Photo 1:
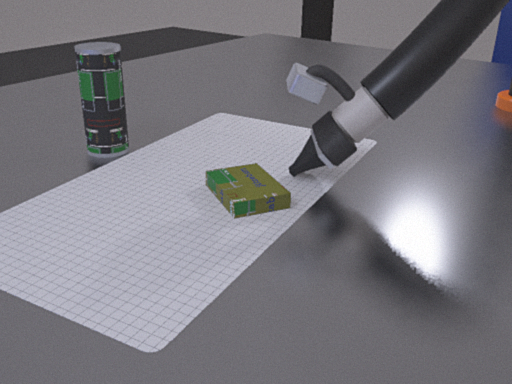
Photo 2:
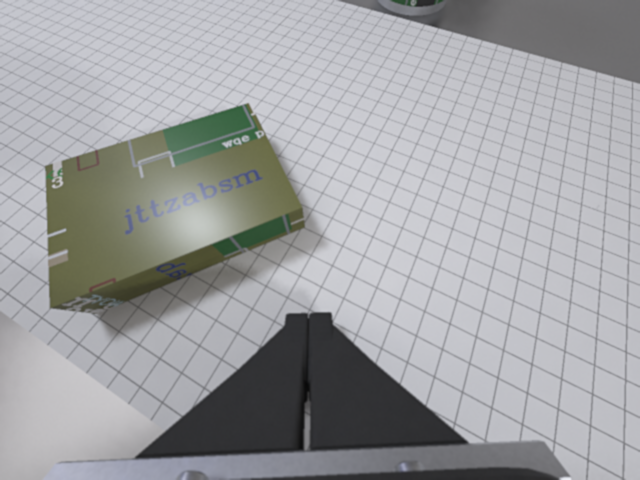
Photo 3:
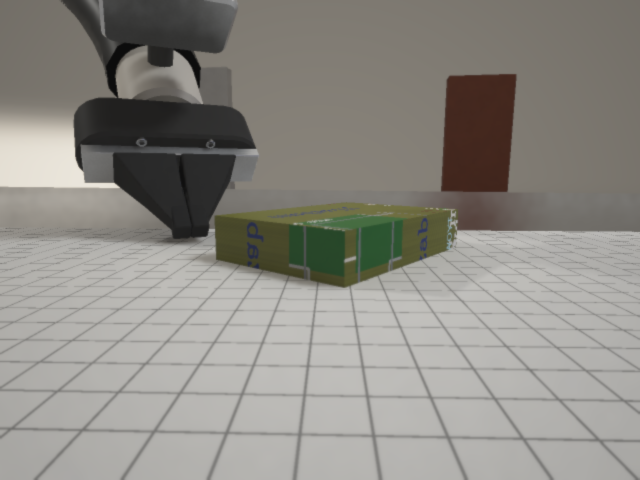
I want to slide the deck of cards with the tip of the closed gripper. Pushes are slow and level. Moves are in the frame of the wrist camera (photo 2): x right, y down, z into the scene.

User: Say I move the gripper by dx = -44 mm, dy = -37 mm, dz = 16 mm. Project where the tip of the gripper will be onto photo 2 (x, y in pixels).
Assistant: [208, 222]

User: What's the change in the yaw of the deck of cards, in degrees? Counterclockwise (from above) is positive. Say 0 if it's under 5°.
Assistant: 0

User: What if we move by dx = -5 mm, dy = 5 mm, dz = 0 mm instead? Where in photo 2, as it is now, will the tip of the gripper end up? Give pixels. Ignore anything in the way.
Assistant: [296, 334]

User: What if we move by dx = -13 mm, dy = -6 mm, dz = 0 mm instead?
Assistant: [273, 305]
